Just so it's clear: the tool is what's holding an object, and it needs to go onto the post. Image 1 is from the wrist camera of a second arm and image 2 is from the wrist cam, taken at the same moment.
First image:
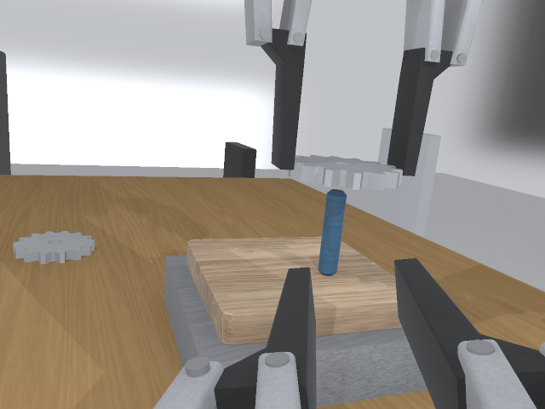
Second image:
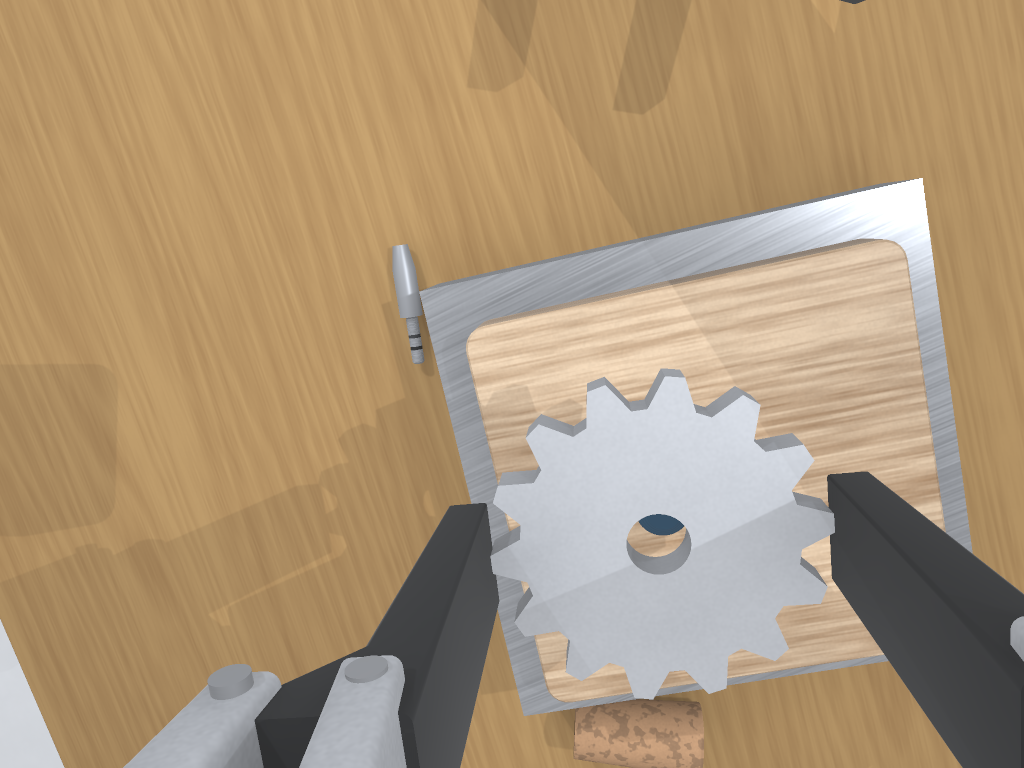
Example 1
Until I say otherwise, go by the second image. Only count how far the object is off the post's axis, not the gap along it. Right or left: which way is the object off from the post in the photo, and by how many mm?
Left, 2.2 mm

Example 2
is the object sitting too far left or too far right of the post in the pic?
too far left
